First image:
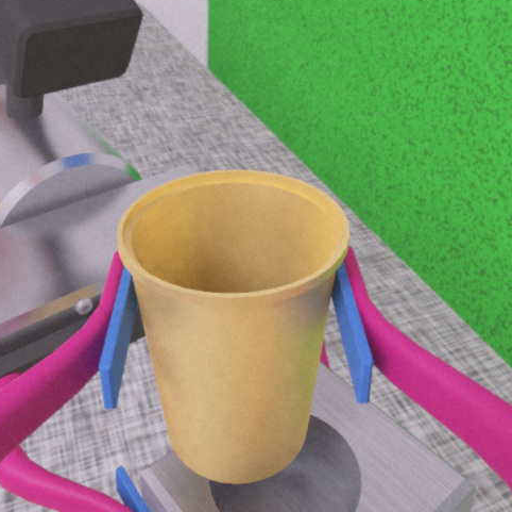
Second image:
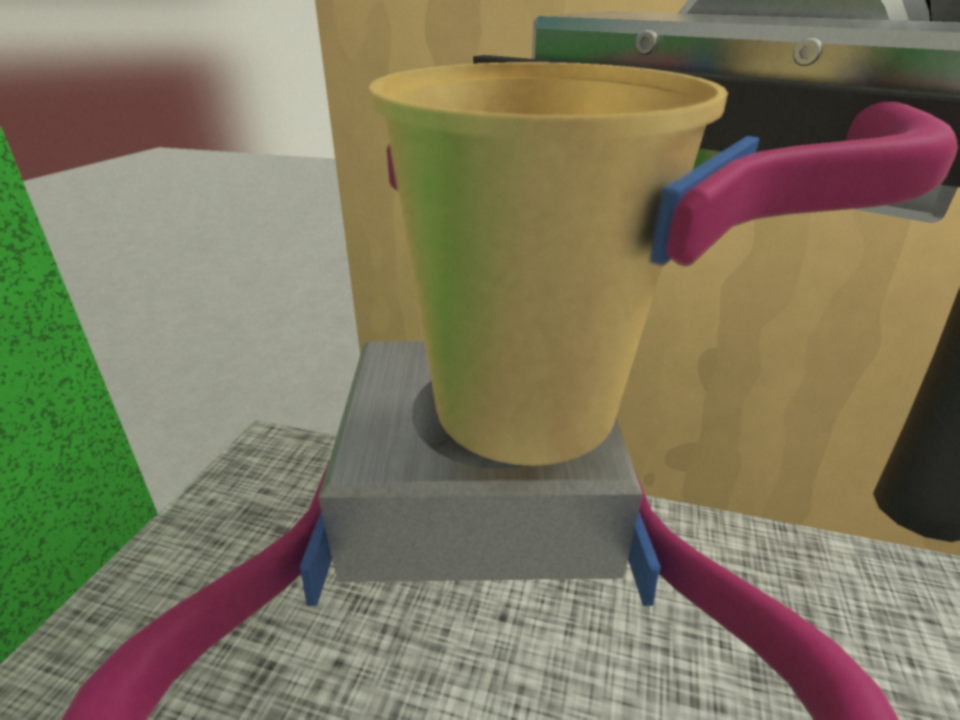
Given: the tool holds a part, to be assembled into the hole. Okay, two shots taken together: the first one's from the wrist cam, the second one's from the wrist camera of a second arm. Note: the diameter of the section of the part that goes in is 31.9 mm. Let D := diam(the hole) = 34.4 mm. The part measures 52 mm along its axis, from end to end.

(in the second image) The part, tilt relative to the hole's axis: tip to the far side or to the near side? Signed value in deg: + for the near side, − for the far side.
0

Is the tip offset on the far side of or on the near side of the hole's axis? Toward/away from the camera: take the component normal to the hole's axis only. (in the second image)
near side

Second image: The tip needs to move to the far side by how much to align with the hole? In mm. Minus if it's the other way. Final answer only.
10

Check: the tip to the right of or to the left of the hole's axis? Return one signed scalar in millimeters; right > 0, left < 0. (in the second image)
6

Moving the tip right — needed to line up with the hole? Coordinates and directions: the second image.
no
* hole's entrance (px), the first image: (284, 471)
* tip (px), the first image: (237, 418)
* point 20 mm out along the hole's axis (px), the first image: (285, 405)
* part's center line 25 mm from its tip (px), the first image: (235, 332)
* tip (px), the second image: (525, 402)
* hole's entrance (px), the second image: (495, 409)
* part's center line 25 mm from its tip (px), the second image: (532, 275)
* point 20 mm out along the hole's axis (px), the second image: (497, 324)
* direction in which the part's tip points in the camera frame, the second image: [0.00, 0.83, 0.55]
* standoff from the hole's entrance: 10 mm
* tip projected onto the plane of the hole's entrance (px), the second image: (522, 444)
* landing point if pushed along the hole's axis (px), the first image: (237, 449)
